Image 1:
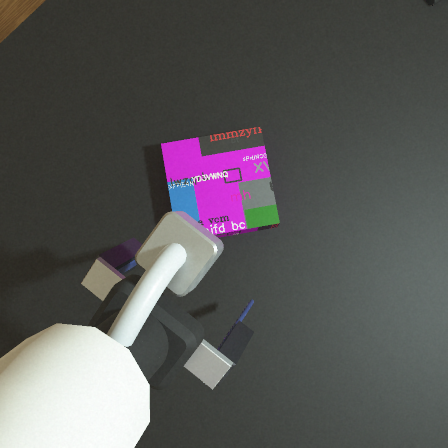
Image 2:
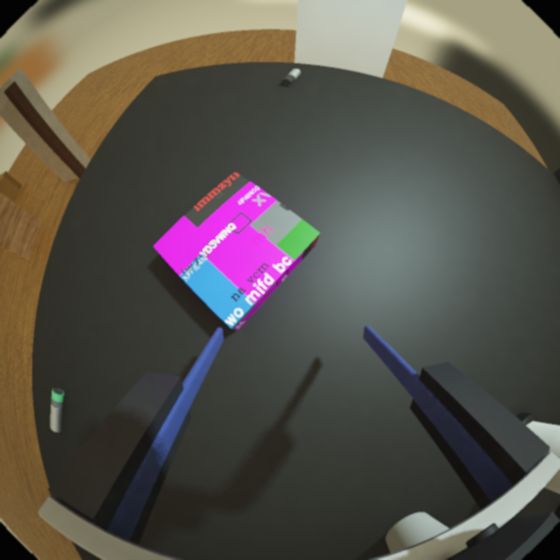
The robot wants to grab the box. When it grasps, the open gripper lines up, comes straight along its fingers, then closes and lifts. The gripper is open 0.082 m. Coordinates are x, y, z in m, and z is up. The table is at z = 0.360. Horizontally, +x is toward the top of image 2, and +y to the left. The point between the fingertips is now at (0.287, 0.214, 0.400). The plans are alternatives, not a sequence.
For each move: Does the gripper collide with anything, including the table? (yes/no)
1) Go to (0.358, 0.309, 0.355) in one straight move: yes
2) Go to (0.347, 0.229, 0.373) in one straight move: yes
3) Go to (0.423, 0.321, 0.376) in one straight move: yes
